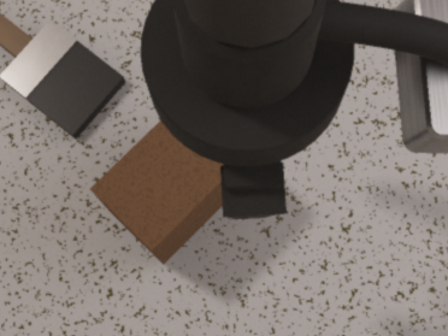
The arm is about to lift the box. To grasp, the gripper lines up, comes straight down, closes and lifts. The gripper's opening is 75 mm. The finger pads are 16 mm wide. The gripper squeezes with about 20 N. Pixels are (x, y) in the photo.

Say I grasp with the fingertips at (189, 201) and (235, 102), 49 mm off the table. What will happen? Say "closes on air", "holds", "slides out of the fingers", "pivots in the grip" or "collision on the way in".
collision on the way in
